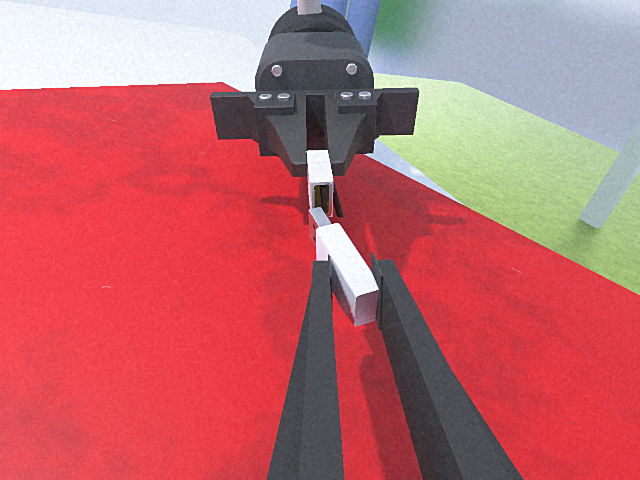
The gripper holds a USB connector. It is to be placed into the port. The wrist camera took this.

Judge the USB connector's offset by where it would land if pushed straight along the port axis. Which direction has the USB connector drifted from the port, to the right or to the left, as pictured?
It has drifted to the left.
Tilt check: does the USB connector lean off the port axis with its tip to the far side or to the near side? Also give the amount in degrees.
2° to the near side
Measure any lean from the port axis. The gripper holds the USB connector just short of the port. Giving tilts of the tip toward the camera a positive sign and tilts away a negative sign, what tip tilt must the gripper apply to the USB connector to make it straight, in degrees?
-2°
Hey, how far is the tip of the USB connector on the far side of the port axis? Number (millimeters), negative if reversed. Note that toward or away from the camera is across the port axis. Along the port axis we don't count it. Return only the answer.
4
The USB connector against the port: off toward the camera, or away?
away
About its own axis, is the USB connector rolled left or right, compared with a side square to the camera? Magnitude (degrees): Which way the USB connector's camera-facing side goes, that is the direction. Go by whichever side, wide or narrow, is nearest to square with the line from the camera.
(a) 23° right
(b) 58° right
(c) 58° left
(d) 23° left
a
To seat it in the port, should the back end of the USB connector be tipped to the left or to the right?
left
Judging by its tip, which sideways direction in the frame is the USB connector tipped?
Left
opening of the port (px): (321, 200)
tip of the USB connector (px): (314, 221)
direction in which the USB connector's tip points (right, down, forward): [-0.35, -0.60, 0.72]
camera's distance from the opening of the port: 14.2 cm
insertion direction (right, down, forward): [-0.07, -0.63, 0.77]
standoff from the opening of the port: 7 mm
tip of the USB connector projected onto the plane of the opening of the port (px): (313, 210)
